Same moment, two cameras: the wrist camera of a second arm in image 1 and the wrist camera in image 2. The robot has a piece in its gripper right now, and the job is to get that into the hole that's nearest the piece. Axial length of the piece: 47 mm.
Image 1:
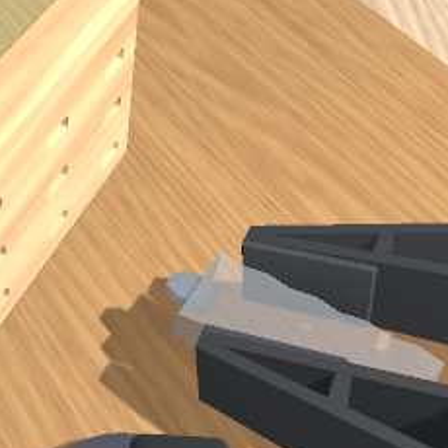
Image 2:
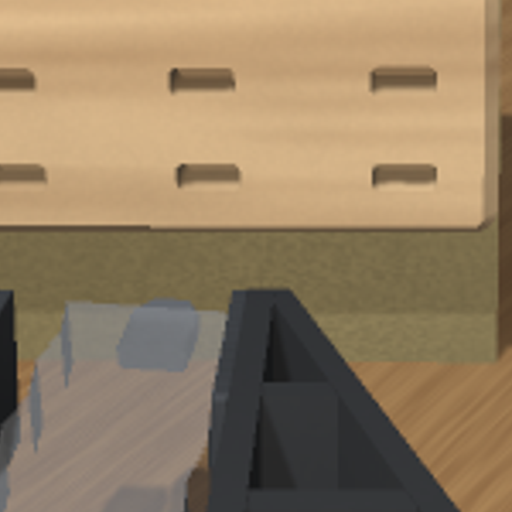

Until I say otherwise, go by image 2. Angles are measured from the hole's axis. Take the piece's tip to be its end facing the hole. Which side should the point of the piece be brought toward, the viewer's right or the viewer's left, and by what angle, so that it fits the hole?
The viewer's left, 3°
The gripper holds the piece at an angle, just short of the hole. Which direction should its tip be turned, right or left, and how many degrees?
Left, 3 degrees
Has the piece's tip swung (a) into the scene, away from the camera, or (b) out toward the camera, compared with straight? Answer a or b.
b
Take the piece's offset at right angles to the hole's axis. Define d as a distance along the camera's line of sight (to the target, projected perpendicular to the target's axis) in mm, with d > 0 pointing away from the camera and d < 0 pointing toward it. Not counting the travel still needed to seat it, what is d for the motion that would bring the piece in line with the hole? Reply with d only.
-2
